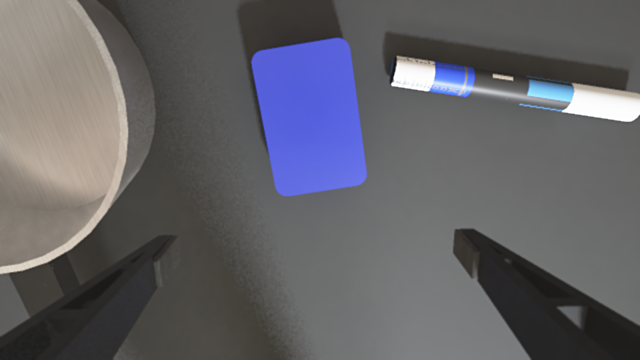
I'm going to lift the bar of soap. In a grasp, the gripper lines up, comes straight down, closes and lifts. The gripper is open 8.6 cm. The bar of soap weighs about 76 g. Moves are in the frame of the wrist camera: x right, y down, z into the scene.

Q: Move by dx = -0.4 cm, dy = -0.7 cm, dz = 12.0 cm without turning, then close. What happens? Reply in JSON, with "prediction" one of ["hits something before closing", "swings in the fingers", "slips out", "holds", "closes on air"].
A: {"prediction": "closes on air"}
